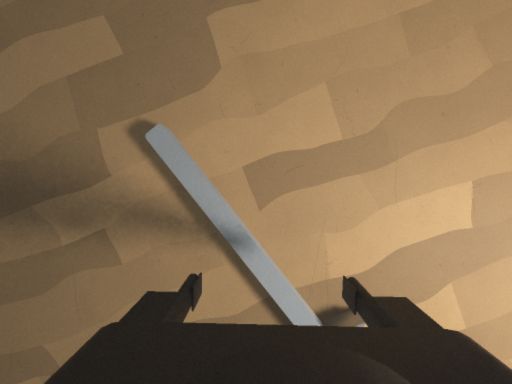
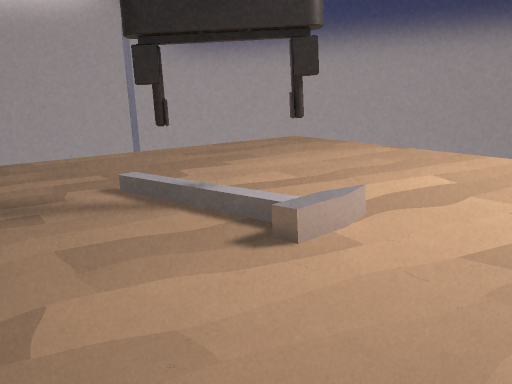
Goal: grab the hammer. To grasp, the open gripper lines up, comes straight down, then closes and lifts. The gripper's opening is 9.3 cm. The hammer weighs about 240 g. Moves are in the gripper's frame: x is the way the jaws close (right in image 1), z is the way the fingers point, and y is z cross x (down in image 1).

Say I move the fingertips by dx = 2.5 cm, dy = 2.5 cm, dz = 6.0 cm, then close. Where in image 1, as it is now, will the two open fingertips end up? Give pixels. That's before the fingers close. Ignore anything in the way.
(244, 278) and (343, 280)

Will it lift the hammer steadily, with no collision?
Yes
